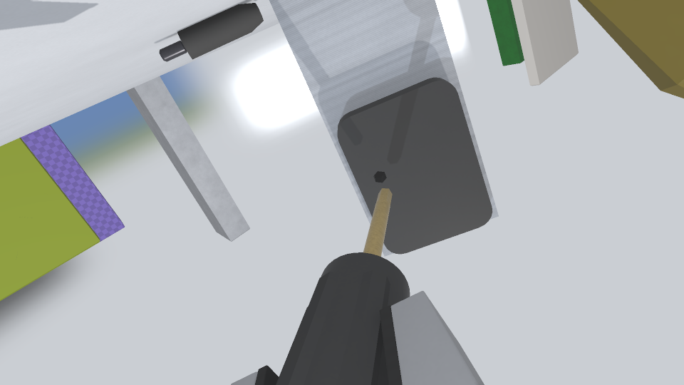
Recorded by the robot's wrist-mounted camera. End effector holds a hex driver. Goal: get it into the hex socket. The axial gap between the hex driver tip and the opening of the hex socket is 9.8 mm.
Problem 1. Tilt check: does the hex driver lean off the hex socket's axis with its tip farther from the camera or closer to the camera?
Farther
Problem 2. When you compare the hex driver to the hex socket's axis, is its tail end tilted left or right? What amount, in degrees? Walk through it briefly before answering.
Tip at [385, 193]
50 mm back along its center line: [365, 283]
If it were straight, that would be at [407, 286]
The difference has a component of 40.2 px left
At about 4.47 px/mm, that's 40.2 / 4.47 = 9.0 mm
Its tail end leans asin(9.0 / 50) = 10° that way, so its tip points right
Final answer: 10° left
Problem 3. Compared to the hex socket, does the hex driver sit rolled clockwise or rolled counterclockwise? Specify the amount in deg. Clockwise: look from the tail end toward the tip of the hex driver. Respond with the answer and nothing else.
9° counterclockwise
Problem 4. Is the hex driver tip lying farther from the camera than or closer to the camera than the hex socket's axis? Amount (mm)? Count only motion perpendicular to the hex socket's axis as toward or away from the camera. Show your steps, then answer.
Tip at [385, 193], hex socket at [380, 177]
Gap along the axis ≈ 9.8 mm
Pushed straight in, it lands at [382, 182]
Its miss has a component of 5.7 px farther from the camera
Scale that way ≈ 2.56 px/mm
Offset = 5.7 / 2.56 = 2.2 mm
Final answer: 2.2 mm farther
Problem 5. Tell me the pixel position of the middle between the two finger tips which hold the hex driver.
[341, 361]
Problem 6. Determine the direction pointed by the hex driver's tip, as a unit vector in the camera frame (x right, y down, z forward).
[0.19, -0.40, 0.90]
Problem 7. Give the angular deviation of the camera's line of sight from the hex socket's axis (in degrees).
23
